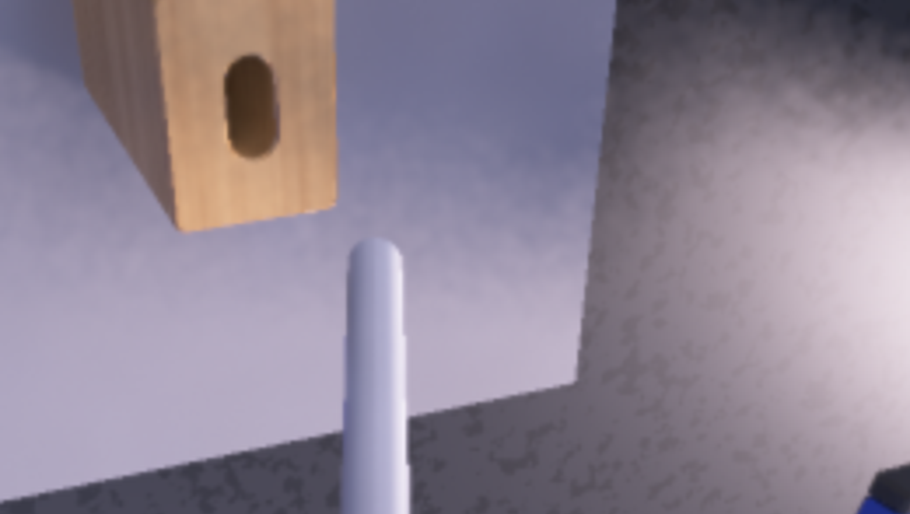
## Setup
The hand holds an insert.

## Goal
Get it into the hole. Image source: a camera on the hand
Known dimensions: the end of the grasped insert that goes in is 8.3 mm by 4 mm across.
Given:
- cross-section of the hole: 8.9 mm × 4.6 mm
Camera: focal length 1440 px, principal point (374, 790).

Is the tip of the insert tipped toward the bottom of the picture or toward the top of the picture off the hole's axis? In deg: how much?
Up, 1°
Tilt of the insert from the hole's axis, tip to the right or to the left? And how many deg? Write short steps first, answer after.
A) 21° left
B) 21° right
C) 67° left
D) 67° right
Tip at (374, 287)
20 mm back along its center line: (374, 432)
If it were straight, that would be at (479, 418)
The difference has a component of 100.1 px to the left
At about 14.07 px/mm, that's 100.1 / 14.07 = 7.1 mm
Its tail end leans asin(7.1 / 20) = 21° that way, so its tip points to the right
So: B
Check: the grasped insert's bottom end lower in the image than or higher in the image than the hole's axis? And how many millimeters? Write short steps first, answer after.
Tip at (374, 287), hole at (251, 109)
Gap along the axis ≈ 30.3 mm
Pushed straight in, it lands at (254, 138)
Its miss has a component of 29.7 px toward the bottom of the picture
Scale that way ≈ 11.5 px/mm
Offset = 29.7 / 11.5 = 2.6 mm
So: Lower, 2.6 mm
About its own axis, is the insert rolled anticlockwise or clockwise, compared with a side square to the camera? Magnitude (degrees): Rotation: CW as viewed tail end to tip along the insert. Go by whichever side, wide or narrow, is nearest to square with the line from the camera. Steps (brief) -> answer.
Across its tip, its midline runs from (354, 287) to (394, 287)
Square to the camera, that would run from (354, 287) to (394, 287)
So it's rolled about 0°
So: 0°
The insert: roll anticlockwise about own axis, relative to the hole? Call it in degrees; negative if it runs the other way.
0
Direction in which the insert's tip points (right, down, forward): [0.00, -0.73, 0.69]
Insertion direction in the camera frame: [-0.36, -0.67, 0.65]
